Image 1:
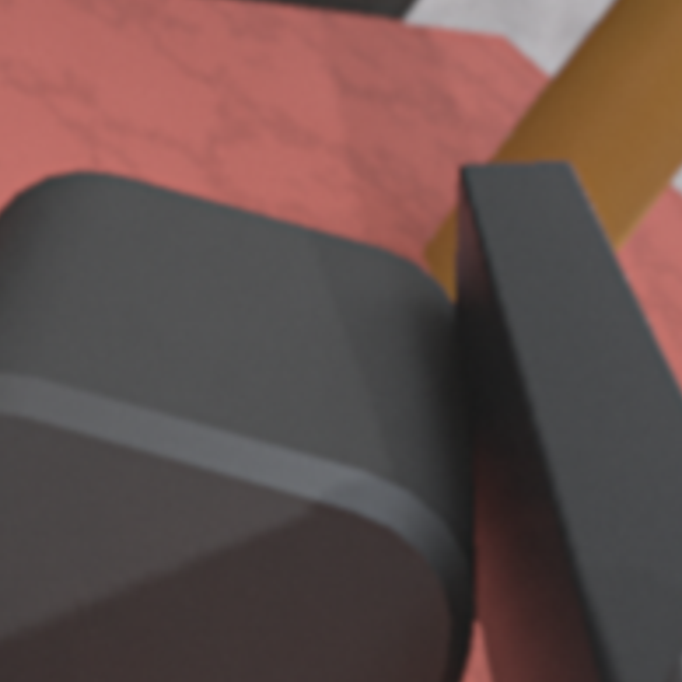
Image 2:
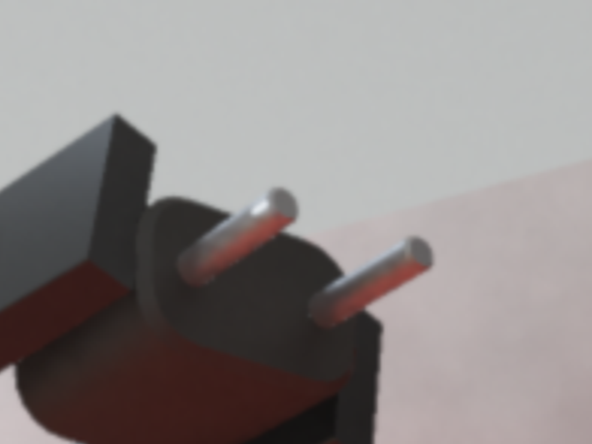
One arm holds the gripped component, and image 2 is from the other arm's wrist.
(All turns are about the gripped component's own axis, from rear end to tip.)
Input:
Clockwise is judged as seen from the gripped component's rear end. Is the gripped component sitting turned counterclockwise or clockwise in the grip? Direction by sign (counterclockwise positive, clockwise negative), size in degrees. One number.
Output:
-14
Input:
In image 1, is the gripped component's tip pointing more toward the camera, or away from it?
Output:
Away
